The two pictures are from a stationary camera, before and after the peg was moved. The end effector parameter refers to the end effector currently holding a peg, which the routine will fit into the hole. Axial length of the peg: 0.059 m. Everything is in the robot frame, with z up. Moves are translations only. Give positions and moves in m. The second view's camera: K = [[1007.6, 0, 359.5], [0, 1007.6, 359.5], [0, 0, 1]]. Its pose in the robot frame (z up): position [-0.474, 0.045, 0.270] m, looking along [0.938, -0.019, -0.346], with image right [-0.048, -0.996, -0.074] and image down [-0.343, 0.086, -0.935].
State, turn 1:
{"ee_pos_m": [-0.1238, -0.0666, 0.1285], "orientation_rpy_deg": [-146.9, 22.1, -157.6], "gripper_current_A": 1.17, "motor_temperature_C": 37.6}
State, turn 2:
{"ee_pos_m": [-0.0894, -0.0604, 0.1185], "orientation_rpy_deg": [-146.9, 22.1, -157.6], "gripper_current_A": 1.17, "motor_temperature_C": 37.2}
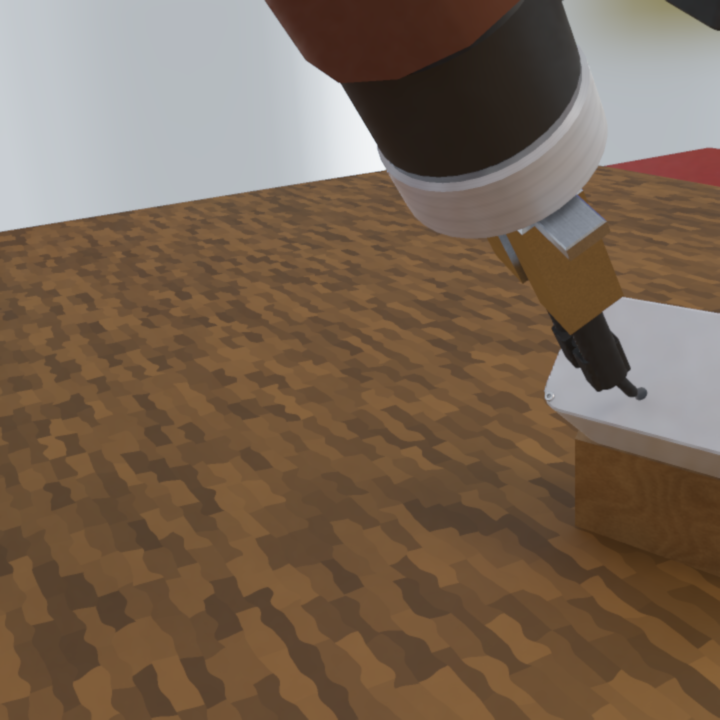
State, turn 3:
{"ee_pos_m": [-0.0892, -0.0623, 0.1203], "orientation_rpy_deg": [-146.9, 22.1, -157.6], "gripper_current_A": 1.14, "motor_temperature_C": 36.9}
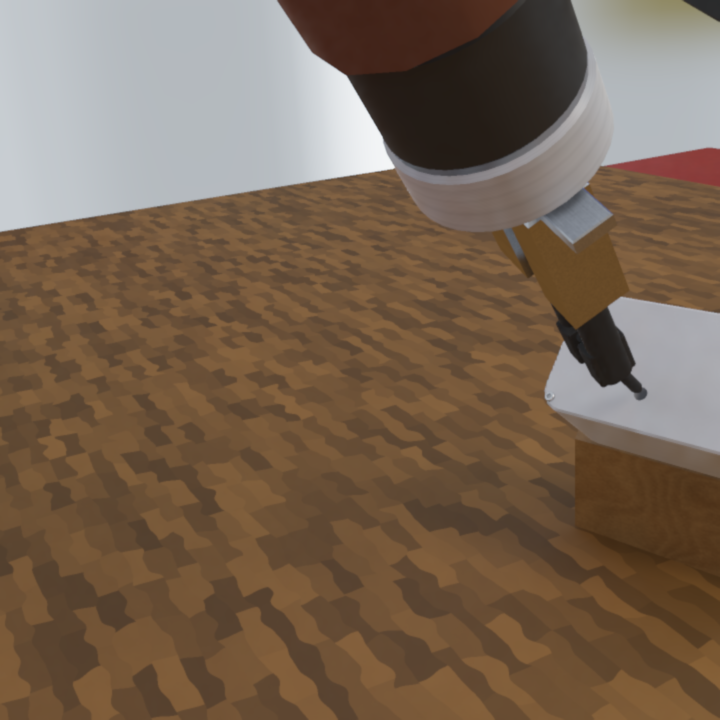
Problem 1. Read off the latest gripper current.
1.14 A
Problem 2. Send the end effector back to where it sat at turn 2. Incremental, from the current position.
[-0.0002, 0.0019, -0.0018]
